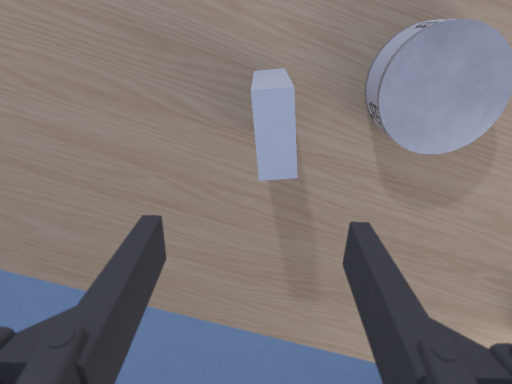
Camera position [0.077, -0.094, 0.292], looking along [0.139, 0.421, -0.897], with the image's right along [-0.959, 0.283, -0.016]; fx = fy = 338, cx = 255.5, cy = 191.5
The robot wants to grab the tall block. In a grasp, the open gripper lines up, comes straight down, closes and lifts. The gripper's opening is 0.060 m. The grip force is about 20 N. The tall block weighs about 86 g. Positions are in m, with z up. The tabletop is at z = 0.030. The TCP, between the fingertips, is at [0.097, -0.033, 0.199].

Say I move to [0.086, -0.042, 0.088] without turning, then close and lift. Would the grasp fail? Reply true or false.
false

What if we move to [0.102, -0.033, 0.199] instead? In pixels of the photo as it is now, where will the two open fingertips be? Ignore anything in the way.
[148, 242] and [328, 248]

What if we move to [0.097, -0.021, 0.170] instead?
[193, 221] and [335, 225]

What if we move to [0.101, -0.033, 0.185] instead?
[163, 219] and [325, 224]

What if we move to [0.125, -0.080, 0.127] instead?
[108, 85] and [235, 89]
